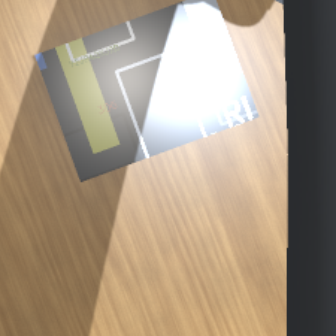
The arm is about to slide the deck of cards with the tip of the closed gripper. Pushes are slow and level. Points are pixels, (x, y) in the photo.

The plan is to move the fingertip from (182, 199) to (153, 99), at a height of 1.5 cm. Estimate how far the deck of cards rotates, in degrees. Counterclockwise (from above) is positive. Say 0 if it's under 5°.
0
